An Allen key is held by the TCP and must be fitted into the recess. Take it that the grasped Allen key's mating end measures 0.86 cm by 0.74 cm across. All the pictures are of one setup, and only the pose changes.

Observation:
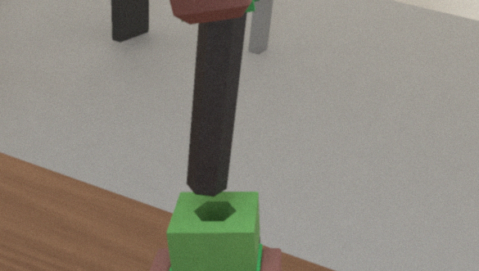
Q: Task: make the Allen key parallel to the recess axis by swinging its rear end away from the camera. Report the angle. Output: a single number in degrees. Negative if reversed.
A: 0
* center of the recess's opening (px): (215, 211)
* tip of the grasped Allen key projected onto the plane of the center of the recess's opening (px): (208, 208)

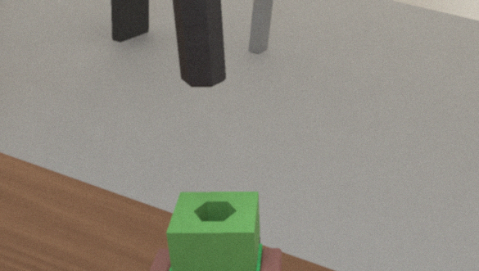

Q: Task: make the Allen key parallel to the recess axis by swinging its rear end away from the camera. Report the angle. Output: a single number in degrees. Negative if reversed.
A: 0
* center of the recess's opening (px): (215, 211)
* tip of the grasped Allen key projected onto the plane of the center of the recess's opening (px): (215, 211)

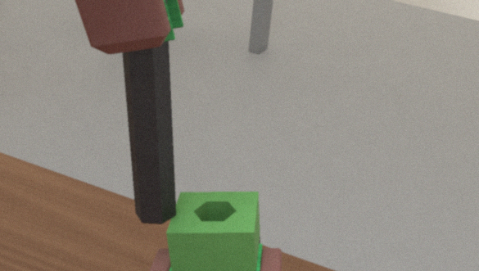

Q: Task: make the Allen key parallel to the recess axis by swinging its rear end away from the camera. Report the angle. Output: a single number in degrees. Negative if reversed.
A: -2
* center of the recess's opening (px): (215, 211)
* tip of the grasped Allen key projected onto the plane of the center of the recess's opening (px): (156, 217)

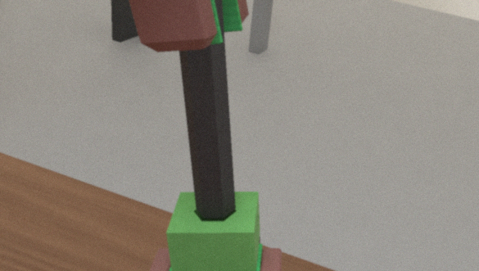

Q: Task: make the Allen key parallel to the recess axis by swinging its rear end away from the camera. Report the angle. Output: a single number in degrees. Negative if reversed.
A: 0
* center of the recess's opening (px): (215, 211)
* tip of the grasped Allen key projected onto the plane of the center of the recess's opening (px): (216, 211)

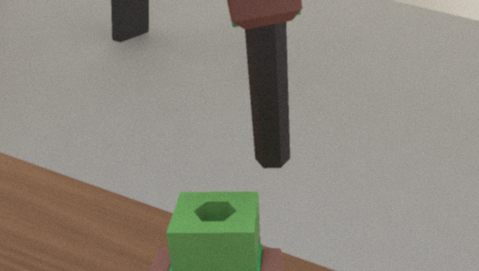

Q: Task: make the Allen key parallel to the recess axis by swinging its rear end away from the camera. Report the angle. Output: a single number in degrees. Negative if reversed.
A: 10
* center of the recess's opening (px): (215, 211)
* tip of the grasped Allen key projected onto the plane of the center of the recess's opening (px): (273, 169)
